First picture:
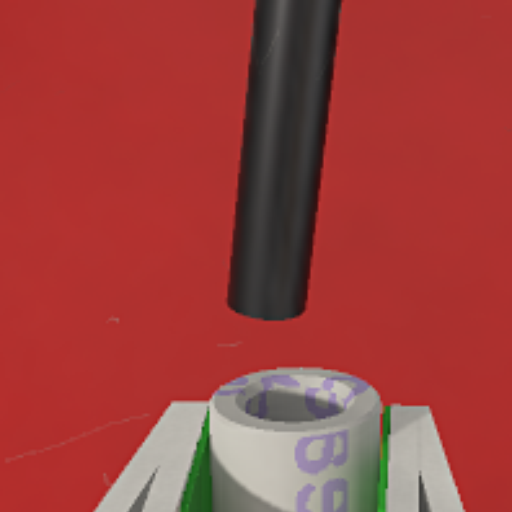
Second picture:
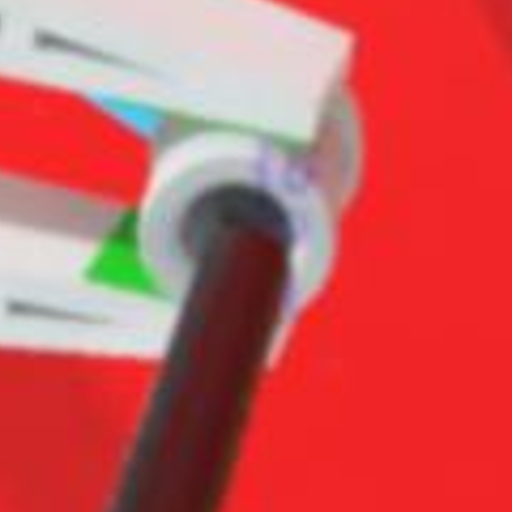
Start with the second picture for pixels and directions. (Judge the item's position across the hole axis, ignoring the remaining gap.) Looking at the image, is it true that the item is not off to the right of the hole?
No
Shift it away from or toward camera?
Away
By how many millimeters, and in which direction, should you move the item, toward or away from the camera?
3 mm away from the camera
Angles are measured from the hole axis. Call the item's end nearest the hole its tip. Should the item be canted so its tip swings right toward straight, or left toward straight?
Left
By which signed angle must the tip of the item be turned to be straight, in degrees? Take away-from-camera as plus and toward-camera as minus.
+7°
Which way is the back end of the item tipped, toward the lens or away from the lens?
Away from the lens
